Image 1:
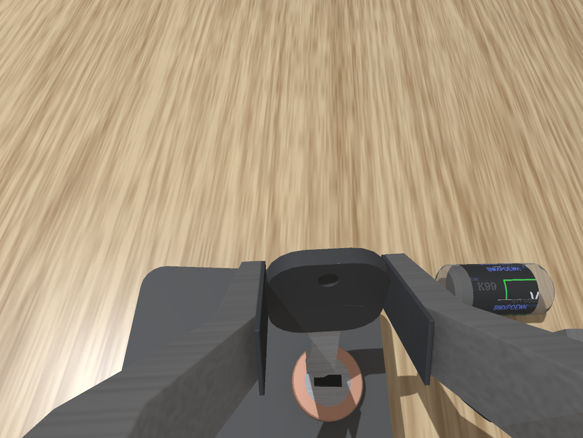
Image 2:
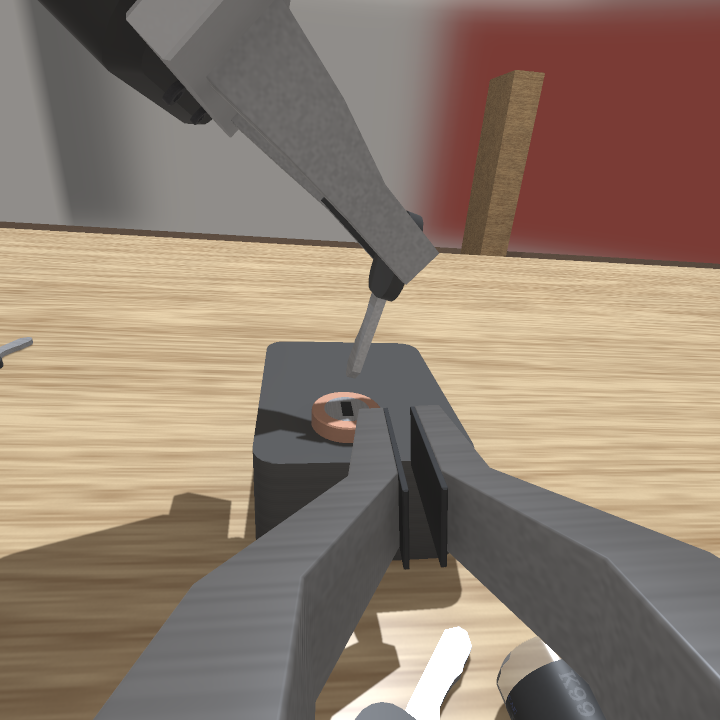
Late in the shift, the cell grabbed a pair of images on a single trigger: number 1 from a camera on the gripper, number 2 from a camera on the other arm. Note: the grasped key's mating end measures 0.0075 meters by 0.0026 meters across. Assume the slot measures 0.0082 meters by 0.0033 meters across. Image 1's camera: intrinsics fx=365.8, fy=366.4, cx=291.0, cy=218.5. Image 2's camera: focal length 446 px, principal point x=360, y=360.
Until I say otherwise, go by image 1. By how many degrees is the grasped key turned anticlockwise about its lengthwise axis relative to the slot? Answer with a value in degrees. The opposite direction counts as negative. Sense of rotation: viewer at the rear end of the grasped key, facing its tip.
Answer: 3

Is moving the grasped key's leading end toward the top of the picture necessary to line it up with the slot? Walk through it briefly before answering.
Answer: Tip at x=319, y=372, slot at x=327, y=380
Gap along the axis ≈ 9.0 mm
Pushed straight in, it lands at x=315, y=377
Its miss has a component of 3.5 px toward the top of the picture
Scale that way ≈ 3.71 px/mm
Offset = 3.5 / 3.71 = 0.9 mm
So: No

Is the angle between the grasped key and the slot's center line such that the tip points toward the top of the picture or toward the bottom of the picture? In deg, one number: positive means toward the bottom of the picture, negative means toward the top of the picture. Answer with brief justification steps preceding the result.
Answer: Tip at x=319, y=372
30 mm back along its center line: x=324, y=313
If it were straight, that would be at x=338, y=351
The difference has a component of 38.8 px toward the top of the picture
At about 4.91 px/mm, that's 38.8 / 4.91 = 7.9 mm
Its rear end leans asin(7.9 / 30) = 15° that way, so its tip points toward the bottom of the picture
So: 15

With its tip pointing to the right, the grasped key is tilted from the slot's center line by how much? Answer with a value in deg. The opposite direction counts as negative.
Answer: 5

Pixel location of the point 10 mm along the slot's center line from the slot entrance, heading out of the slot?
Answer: x=333, y=375

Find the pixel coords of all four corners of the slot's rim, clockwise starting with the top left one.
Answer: x=313, y=374, x=341, y=374, x=342, y=386, x=314, y=386

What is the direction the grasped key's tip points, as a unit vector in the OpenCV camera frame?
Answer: [0.02, 0.72, 0.70]

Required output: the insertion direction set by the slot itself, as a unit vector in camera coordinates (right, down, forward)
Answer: [-0.06, 0.50, 0.86]

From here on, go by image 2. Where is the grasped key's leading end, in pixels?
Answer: x=350, y=376

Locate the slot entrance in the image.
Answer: x=346, y=408

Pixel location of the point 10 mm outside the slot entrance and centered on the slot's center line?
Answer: x=349, y=379

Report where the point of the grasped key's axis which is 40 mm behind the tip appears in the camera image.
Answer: x=396, y=244

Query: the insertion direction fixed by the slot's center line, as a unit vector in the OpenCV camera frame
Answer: [-0.07, 0.90, 0.43]

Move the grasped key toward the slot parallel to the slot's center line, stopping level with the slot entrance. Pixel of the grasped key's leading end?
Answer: x=348, y=402

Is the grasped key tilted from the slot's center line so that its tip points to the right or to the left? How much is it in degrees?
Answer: Left, 14 deg

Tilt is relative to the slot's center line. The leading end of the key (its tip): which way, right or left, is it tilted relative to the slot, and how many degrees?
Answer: Left, 14°

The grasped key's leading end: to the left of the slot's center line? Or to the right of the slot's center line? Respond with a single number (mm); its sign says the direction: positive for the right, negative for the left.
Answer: 0.4

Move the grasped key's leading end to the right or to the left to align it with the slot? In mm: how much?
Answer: Left, 0.4 mm
